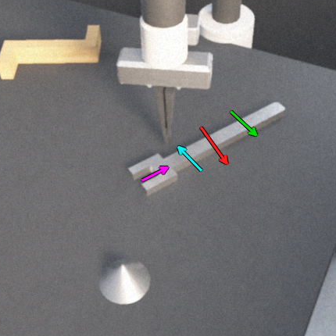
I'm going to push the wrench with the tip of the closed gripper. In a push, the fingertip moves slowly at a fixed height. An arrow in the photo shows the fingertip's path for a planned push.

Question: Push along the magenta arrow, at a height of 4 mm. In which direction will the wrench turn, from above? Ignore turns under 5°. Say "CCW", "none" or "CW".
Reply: none
